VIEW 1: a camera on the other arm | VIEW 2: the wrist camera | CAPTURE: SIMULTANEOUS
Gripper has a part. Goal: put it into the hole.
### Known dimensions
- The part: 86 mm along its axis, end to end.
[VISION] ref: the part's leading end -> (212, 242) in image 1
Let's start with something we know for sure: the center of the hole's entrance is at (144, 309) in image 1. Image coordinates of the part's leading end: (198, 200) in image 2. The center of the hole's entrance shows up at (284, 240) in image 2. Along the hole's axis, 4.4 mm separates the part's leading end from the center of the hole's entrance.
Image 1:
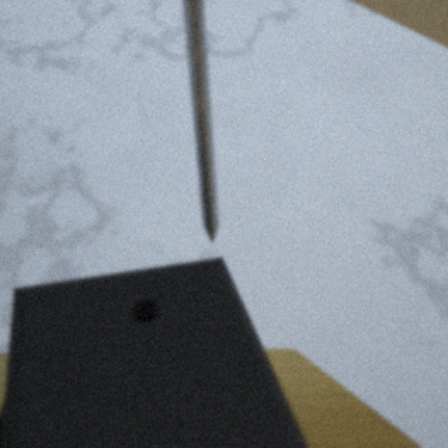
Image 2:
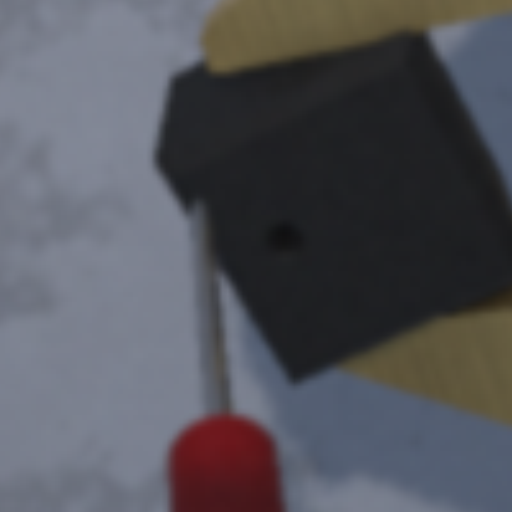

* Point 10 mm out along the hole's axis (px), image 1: (143, 235)
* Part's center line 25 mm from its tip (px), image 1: (196, 44)
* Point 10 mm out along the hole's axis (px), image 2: (285, 296)
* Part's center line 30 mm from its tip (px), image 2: (220, 437)
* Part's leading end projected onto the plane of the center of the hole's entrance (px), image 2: (201, 178)
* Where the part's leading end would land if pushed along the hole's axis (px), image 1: (210, 271)
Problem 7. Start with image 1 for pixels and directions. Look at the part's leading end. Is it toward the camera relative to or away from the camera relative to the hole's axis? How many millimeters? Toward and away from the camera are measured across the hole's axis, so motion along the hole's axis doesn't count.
Away, 5.8 mm
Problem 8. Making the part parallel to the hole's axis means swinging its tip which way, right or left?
Left
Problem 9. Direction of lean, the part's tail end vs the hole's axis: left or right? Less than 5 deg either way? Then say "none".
Left
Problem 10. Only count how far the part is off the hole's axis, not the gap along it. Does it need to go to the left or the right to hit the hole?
left
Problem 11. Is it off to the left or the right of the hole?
right
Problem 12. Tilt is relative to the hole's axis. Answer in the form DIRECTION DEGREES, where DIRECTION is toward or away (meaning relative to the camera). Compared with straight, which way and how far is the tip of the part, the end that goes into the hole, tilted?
away 4
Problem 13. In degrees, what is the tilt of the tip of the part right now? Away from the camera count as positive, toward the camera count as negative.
+4°
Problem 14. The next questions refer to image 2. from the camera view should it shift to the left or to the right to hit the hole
to the right
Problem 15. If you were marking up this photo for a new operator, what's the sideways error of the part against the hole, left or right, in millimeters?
Left, 7.5 mm
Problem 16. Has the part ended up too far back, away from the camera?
No
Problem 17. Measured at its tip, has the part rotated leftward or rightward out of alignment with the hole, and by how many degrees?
Leftward, 6°
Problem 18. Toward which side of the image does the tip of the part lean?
Left
